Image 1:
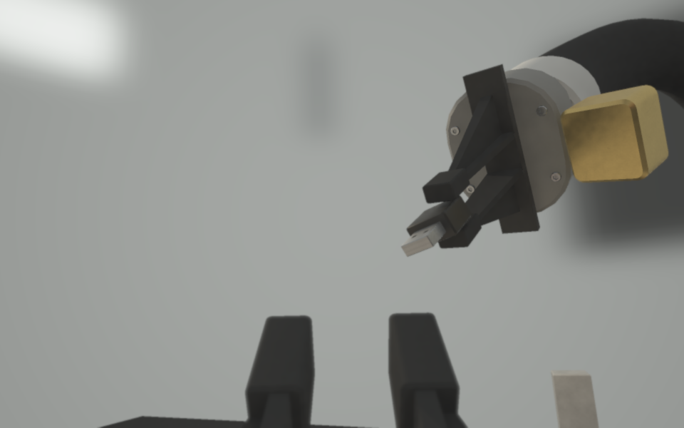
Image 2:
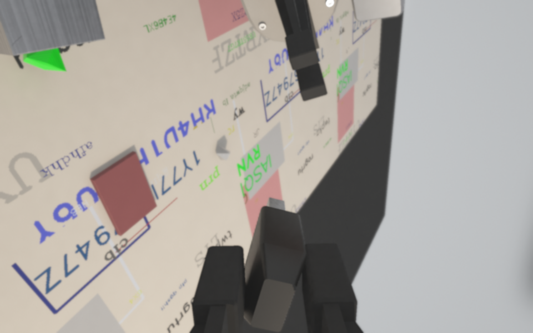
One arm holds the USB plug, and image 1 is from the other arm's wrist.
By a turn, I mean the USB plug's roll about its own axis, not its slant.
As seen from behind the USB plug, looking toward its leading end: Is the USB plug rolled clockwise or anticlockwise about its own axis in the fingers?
clockwise

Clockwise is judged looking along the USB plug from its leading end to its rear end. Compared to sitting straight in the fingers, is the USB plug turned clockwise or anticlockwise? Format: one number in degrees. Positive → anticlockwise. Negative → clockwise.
16

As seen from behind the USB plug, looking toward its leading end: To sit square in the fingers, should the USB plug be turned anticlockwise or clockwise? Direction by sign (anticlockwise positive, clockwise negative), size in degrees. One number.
16
